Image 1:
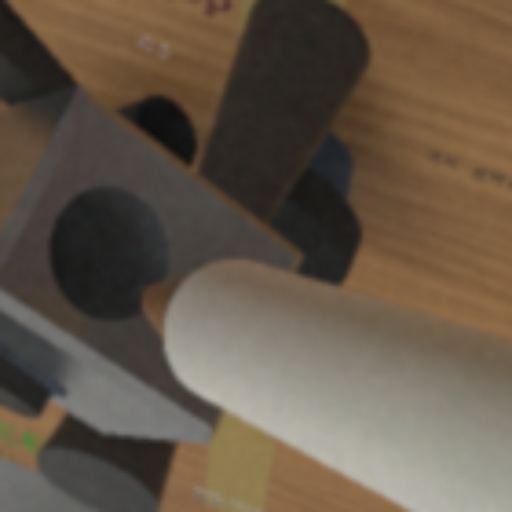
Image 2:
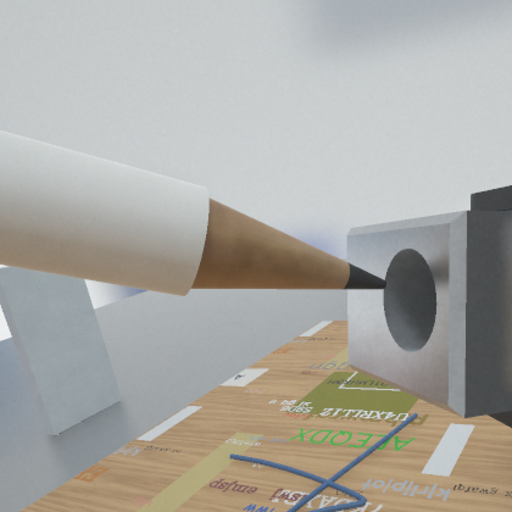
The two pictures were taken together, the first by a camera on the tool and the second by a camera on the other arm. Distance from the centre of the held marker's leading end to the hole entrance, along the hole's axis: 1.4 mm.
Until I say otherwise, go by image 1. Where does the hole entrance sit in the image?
(110, 254)
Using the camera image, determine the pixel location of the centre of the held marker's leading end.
(139, 292)
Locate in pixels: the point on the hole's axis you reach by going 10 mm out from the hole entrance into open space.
(152, 249)
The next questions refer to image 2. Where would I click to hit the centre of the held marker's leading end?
(383, 284)
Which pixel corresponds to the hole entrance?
(407, 300)
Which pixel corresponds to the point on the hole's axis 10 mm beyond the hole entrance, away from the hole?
(344, 303)
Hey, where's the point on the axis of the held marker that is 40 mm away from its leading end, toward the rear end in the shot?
(92, 219)
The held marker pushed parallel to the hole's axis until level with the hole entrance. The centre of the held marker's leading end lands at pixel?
(391, 284)
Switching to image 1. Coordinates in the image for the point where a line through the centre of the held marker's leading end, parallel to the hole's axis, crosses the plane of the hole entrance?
(133, 293)
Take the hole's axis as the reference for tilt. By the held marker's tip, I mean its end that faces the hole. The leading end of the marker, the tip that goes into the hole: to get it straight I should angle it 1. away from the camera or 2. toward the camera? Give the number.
2
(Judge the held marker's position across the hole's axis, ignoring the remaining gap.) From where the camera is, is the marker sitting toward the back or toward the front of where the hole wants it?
back
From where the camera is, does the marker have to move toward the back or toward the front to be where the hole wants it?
front
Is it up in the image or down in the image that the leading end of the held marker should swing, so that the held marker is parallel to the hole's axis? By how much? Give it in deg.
down, 8°
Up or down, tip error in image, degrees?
Up 8°
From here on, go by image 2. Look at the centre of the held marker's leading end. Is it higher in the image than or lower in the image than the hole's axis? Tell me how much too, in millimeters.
higher, 2.5 mm
